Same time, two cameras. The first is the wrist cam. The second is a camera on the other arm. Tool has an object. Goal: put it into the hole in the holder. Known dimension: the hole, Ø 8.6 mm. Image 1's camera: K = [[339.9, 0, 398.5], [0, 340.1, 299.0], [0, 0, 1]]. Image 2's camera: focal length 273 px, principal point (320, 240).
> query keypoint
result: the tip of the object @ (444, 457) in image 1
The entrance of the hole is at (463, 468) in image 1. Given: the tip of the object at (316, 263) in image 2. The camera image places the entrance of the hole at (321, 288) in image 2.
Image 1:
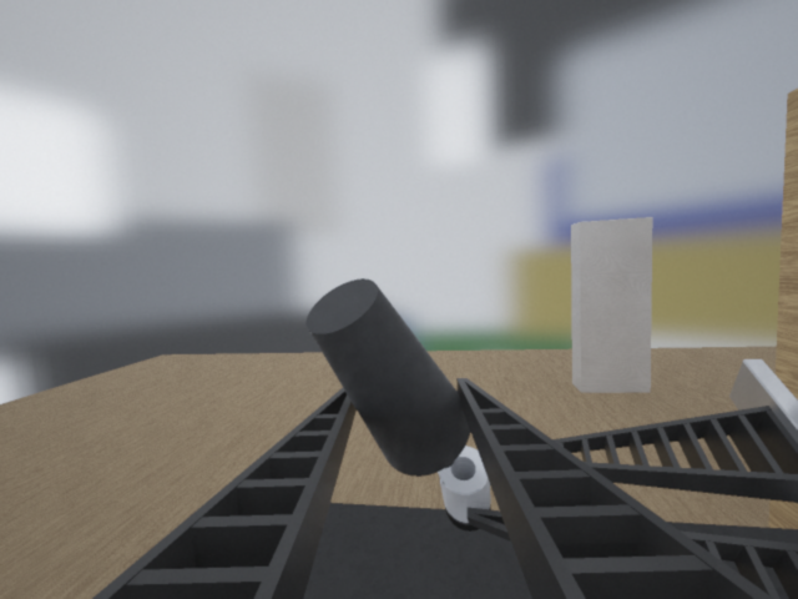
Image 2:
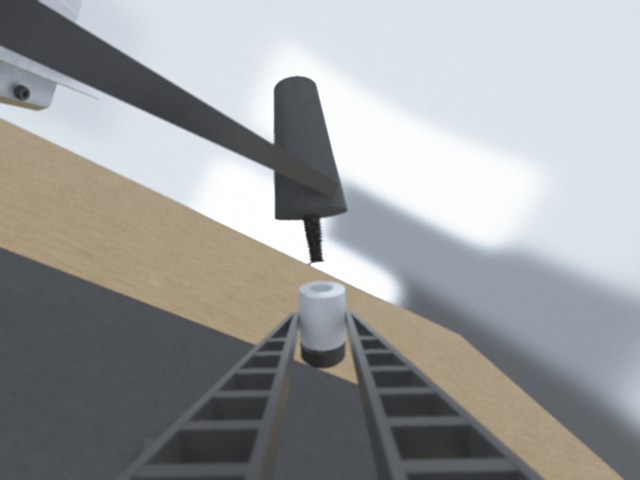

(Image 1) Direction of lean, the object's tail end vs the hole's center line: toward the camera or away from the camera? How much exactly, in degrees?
toward, 3°
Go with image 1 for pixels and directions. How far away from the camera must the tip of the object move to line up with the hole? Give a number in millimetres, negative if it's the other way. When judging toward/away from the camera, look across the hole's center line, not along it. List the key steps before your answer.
Image 1: tip at (444, 457), hole at (463, 468)
Image 2: tip at (316, 263), hole at (321, 288)
Let g be the gap along the axis, d the offset away from image 1's camera, and s the offset to the right in image 1
s ≈ -5.6 mm
In image 1 it looks 3.5 mm out along the axis: 0.5 g + 0.87 d + 0.04 s = 3.5
In image 2 it looks 9.4 mm out along the axis: 0.94 g + 0.08 d - 0.33 s = 9.4
Solving: g = 8.1 mm, d = -0.4 mm
=> 0.4
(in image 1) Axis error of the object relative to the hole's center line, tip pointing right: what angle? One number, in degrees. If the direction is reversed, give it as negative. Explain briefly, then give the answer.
Tip at (444, 457)
50 mm back along its center line: (379, 360)
If it were straight, that would be at (425, 344)
The difference has a component of 47.6 px left
At about 3.94 px/mm, that's 47.6 / 3.94 = 12.1 mm
Its tail end leans asin(12.1 / 50) = 14° that way, so its tip points right
=> 14
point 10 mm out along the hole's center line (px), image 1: (461, 451)
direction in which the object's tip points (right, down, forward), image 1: [0.40, 0.74, 0.54]
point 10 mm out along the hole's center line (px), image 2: (321, 261)
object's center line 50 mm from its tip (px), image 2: (301, 137)
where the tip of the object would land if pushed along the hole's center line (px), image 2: (317, 283)
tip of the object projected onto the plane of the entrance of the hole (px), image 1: (447, 470)
